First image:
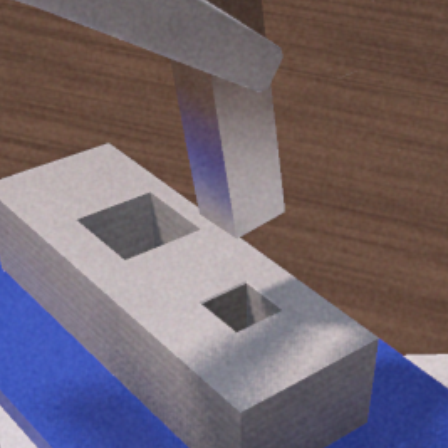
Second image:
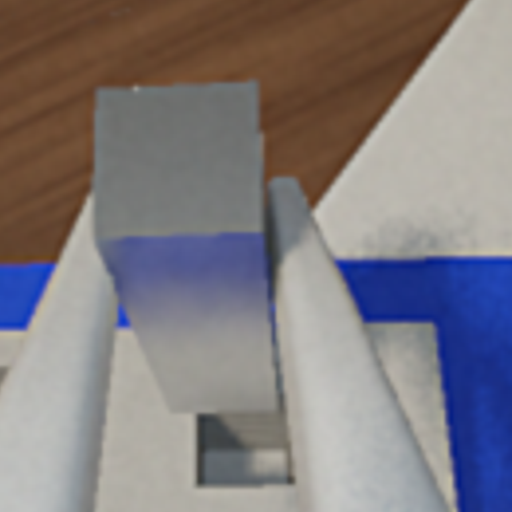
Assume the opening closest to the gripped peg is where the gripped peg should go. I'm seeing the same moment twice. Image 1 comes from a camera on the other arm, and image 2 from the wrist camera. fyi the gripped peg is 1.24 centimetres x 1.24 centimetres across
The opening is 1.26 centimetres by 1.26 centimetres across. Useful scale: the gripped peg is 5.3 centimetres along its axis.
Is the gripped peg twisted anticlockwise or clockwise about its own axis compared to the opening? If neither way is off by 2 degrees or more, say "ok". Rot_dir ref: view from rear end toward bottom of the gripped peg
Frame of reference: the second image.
ok
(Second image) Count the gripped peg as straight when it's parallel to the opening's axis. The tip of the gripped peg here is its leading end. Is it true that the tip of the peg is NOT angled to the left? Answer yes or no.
yes
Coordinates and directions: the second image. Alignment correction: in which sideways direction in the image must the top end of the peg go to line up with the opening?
Right
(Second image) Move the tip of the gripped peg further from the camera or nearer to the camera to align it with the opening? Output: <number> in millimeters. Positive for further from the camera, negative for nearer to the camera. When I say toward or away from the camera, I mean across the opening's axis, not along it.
-2.0
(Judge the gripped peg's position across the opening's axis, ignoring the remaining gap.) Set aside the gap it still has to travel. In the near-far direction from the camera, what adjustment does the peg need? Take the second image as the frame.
Move it nearer the camera.
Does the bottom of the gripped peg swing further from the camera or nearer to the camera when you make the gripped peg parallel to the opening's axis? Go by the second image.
nearer
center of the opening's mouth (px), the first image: [241, 305]
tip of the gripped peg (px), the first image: [242, 212]
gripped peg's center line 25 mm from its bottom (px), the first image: [224, 95]
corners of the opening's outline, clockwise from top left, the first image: [201, 302], [246, 281], [282, 309], [236, 331]
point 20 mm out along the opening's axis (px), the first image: [241, 225]
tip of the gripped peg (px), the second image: [223, 359]
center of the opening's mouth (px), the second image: [244, 437]
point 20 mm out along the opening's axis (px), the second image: [244, 378]
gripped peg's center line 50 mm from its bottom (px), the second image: [180, 177]
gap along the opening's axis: 21.0 mm
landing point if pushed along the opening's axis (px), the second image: [226, 423]
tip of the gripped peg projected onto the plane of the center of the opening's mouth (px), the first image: [242, 297]
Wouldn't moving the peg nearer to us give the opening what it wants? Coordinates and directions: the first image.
Yes
